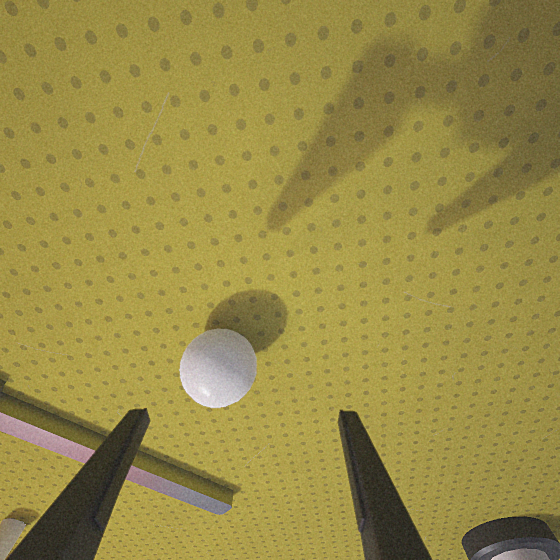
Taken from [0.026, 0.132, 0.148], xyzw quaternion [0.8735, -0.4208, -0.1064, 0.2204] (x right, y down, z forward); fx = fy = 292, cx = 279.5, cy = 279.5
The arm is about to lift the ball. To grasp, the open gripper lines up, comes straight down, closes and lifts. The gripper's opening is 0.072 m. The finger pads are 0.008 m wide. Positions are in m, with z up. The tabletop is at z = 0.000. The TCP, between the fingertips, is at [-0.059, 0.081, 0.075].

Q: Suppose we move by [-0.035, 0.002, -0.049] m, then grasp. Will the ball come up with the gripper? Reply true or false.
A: true

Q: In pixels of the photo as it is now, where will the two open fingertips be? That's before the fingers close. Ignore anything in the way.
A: [150, 369] and [277, 370]
